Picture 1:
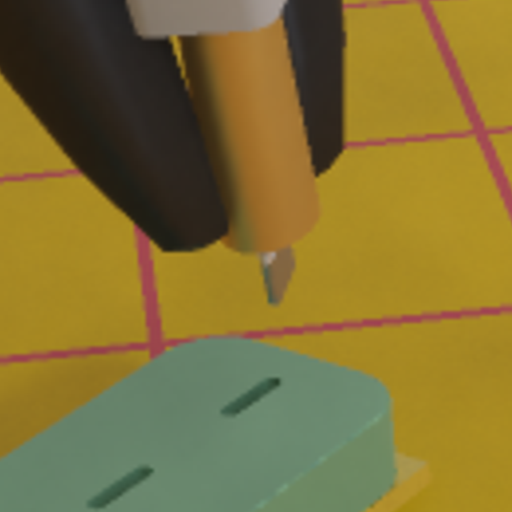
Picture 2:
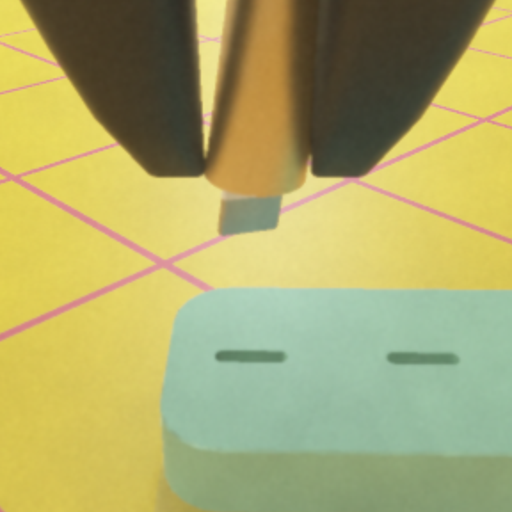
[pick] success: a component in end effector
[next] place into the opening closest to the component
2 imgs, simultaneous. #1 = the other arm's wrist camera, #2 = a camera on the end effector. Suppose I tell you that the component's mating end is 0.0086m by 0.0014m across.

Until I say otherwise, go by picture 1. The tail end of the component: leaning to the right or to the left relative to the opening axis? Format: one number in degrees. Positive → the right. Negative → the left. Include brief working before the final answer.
Tip at [282, 284]
30 mm back along its center line: [232, 39]
If it were straight, that would be at [253, 24]
The difference has a component of 23.4 px to the left
At about 9.73 px/mm, that's 23.4 / 9.73 = 2.4 mm
Its tail end leans asin(2.4 / 30) = 5° that way, so its tip points to the right
Answer: -5
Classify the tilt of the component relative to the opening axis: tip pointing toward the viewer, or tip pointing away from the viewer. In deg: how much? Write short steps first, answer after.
If it were straight, the component would be seen about 63° from end-on
It's seen about 58° from end-on
Its tail end leans 63 - 58 = 5° toward the viewer, so its tip points away from the viewer
Answer: Away, 5°
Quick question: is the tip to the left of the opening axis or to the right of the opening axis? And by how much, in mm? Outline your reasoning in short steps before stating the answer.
Tip at [282, 284], opening at [251, 396]
Gap along the axis ≈ 15.8 mm
Pushed straight in, it lands at [296, 407]
Its miss has a component of 43.2 px to the right
Scale that way ≈ 8.65 px/mm
Offset = 43.2 / 8.65 = 5.0 mm
Answer: Right, 5.0 mm
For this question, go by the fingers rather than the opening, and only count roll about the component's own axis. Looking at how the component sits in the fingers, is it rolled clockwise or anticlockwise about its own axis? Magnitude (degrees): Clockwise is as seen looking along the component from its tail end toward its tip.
Anticlockwise, 24°
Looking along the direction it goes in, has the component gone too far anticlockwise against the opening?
Yes
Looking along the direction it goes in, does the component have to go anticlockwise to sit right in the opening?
No
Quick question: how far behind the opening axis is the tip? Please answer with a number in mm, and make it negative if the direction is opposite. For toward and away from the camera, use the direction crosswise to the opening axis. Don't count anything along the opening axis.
-3.8
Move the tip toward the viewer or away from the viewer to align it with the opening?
Away
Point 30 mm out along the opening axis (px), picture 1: [221, 157]
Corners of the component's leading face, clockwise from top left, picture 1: [285, 264], [296, 264], [280, 305], [268, 305]
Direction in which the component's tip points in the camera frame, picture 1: [0.20, 0.75, 0.63]
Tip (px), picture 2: [247, 230]
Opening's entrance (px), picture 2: [251, 356]
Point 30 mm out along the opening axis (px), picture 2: [250, 155]
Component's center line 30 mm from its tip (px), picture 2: [278, 12]
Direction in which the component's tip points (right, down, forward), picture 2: [-0.12, 0.89, 0.45]
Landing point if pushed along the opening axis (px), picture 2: [248, 326]
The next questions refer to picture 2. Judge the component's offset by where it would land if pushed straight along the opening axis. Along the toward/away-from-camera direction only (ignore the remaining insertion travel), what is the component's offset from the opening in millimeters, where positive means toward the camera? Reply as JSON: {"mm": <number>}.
{"mm": -6.3}
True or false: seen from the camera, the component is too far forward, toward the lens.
False
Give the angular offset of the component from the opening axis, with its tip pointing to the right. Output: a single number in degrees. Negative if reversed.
-7
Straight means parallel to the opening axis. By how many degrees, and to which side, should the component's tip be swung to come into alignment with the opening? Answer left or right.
7 degrees, right
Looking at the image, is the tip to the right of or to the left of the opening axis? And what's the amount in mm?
Left, 0.4 mm
